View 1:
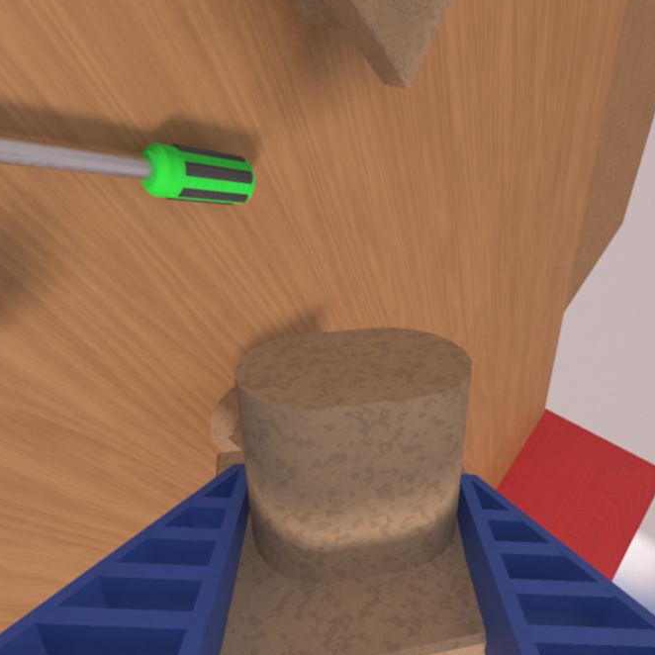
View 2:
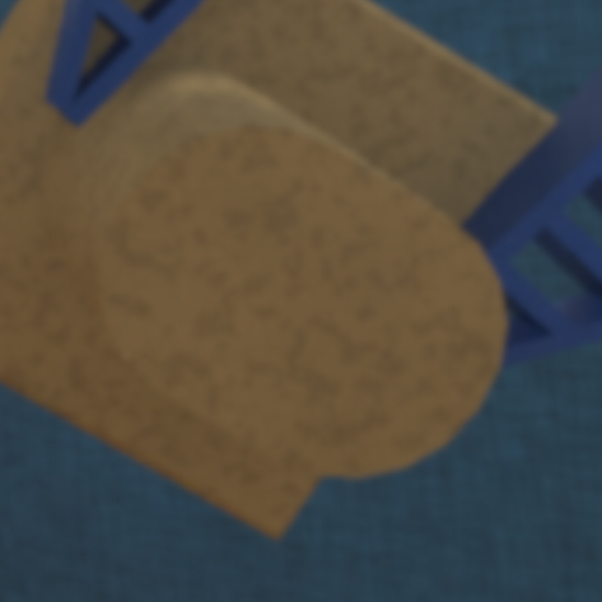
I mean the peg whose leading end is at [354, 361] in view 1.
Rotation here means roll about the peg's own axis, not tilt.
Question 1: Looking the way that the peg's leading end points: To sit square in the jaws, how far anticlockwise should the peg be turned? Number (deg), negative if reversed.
11
